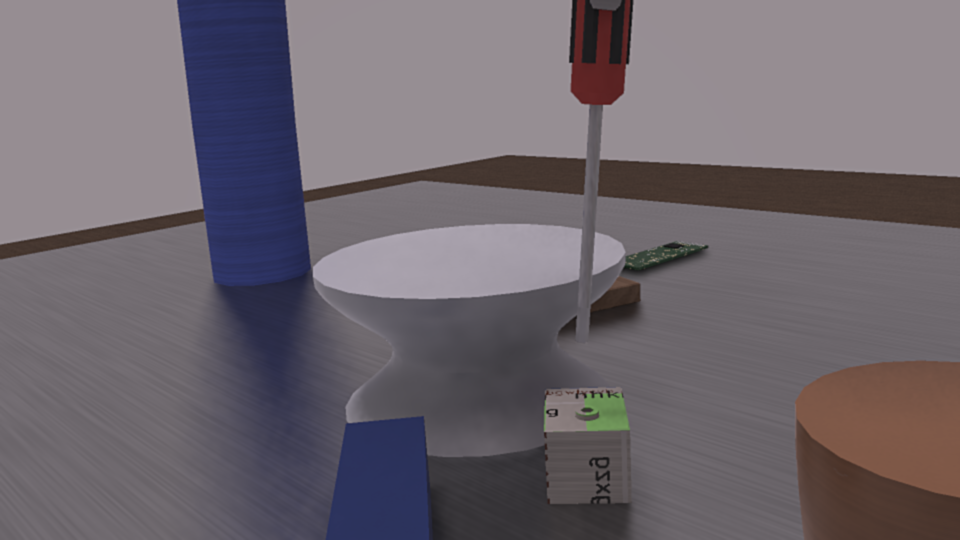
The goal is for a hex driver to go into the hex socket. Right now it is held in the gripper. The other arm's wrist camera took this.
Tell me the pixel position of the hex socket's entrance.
(587, 410)
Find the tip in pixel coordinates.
(581, 341)
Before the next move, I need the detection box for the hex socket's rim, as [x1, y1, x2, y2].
[580, 407, 593, 412]
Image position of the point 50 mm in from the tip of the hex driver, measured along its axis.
(593, 156)
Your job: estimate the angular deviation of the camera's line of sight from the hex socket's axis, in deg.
66°
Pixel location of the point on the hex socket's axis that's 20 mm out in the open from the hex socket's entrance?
(584, 340)
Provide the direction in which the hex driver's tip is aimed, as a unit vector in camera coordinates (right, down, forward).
[-0.03, 0.97, 0.23]
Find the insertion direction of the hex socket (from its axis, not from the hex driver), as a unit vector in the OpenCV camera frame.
[0.07, 0.97, 0.24]
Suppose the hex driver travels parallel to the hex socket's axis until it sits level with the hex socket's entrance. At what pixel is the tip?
(584, 406)
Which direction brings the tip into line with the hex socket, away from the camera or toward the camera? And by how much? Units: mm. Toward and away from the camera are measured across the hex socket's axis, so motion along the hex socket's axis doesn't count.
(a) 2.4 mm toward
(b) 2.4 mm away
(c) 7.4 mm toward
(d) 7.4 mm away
a
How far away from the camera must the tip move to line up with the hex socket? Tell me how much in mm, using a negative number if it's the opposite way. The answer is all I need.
-2.4
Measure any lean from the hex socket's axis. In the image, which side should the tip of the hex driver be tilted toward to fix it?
Right
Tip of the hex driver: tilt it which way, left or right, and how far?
5° to the right
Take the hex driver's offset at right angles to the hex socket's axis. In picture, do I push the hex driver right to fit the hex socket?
Yes
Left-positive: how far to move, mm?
-0.8 mm
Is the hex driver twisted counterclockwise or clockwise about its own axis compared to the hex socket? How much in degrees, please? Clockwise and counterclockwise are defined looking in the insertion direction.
Unclear from this view: somewhere between 35° clockwise and 2° counterclockwise. A closer look or another angle would help.
